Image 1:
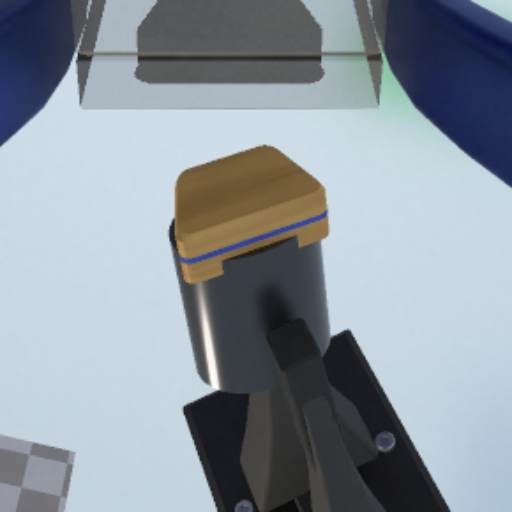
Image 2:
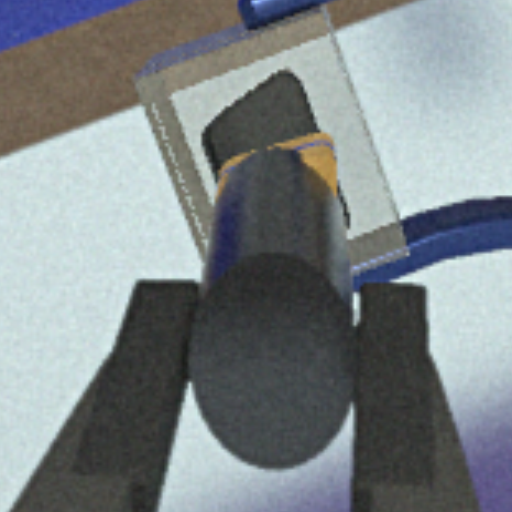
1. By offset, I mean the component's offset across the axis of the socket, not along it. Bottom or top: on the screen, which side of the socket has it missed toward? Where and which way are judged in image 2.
bottom
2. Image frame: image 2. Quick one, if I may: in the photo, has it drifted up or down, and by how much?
Down, 0.9 mm
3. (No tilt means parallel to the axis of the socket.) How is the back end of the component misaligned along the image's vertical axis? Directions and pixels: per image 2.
Tilted down
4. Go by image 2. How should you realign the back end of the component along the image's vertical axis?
Tilt it up
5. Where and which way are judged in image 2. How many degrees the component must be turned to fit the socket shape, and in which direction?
19° counterclockwise
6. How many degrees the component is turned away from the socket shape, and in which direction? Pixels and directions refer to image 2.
19° clockwise
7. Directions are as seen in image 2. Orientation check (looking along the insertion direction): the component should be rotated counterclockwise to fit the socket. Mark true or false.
True
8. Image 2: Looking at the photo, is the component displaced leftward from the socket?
No
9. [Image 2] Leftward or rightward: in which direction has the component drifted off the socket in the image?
Rightward
